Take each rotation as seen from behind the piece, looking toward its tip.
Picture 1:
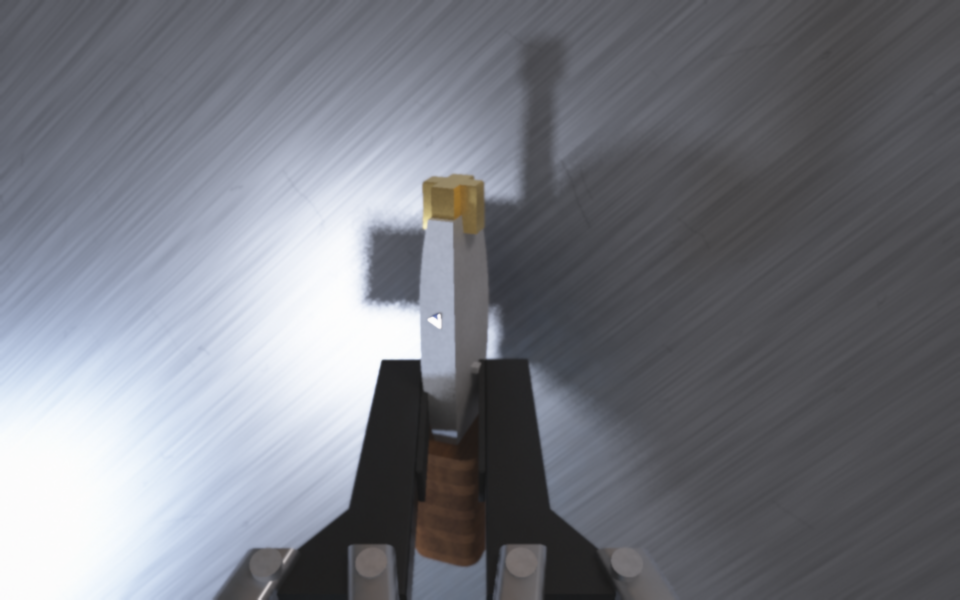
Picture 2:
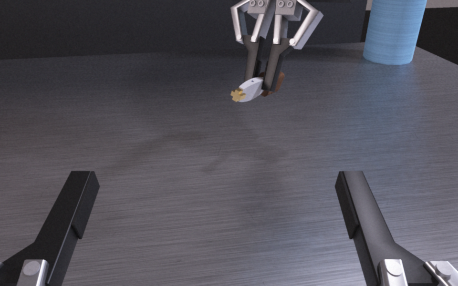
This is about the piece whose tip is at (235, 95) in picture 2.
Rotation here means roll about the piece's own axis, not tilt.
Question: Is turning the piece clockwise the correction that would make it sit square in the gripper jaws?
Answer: yes
